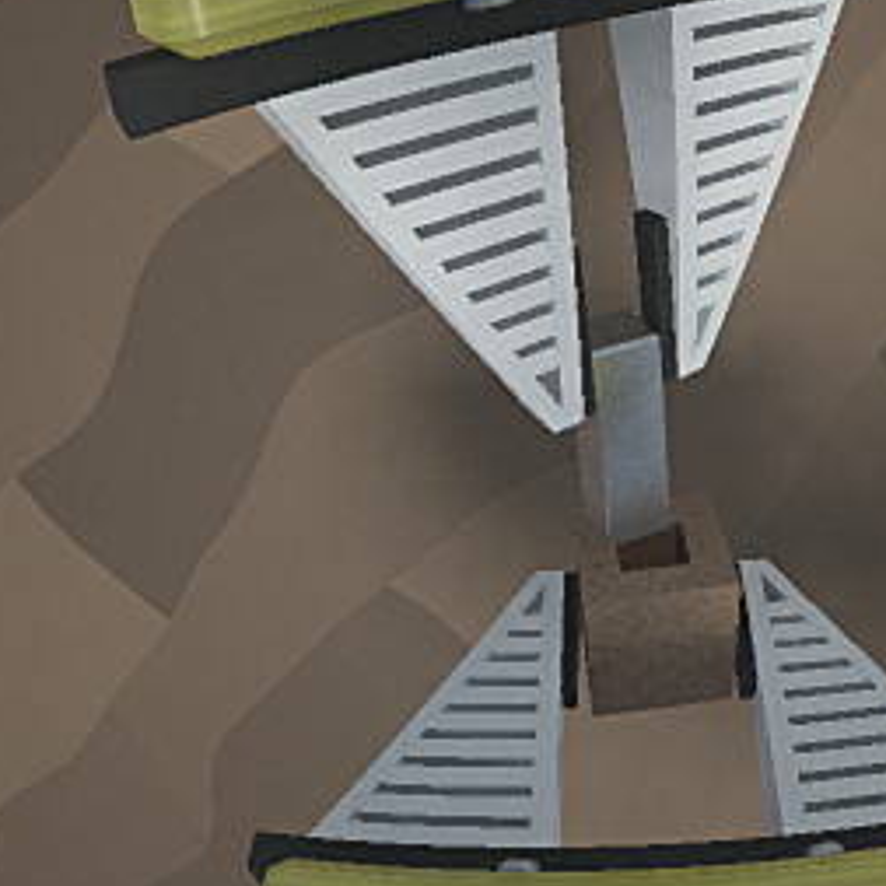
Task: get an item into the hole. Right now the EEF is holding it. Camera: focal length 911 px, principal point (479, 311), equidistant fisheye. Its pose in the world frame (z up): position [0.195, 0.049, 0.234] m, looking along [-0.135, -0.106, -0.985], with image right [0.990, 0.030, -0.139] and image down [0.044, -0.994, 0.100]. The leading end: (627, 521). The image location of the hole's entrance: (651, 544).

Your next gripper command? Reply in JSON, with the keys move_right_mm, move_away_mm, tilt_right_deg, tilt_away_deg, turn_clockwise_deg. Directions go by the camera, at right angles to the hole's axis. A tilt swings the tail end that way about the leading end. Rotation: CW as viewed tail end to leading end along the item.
{"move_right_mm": 3.4, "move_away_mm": -3.6, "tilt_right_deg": 1, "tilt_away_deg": 2, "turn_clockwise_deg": 15}

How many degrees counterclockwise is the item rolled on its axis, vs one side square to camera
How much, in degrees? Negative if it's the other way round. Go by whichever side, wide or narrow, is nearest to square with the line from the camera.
20

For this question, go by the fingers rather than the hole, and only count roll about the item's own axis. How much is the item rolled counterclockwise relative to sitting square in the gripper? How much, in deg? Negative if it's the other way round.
-12

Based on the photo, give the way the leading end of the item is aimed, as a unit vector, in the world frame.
[0.13, -0.93, -0.36]

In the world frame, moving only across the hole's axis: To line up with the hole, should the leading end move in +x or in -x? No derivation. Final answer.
+x

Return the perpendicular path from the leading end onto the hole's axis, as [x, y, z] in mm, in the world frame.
[3.4, -0.8, 3.5]
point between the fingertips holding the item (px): (622, 391)
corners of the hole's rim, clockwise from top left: (612, 527), (679, 519), (692, 562), (621, 571)
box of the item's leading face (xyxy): [589, 496, 666, 547]
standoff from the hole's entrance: 1.7 mm
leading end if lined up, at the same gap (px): (651, 535)
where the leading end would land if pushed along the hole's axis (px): (627, 530)
